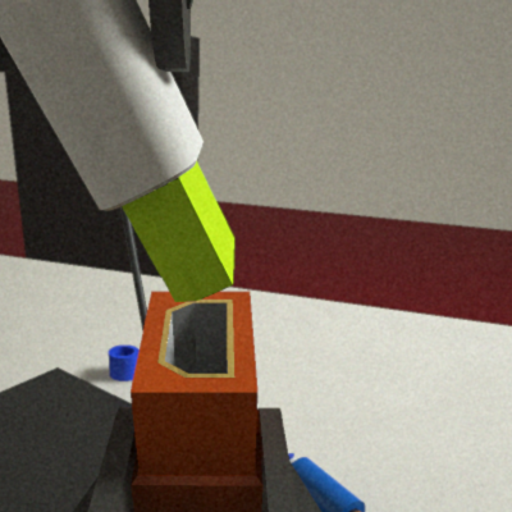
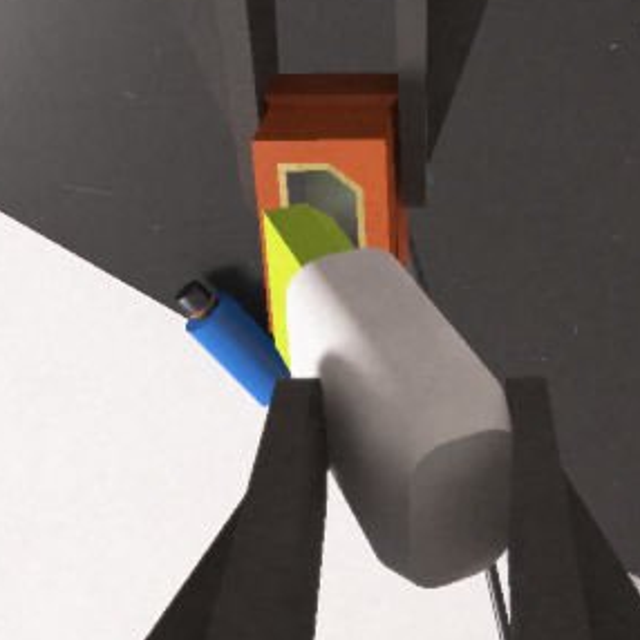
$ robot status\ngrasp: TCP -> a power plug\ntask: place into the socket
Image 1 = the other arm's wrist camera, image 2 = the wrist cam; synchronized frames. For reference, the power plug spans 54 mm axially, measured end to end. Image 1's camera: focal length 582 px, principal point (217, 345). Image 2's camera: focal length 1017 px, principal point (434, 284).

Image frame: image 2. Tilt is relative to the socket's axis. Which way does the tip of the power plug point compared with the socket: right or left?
Left
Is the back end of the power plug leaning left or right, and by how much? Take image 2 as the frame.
Right, 27°
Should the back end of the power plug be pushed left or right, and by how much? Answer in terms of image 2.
Left, 27°
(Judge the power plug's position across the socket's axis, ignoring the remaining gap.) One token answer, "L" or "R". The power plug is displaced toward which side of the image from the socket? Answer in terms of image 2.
L
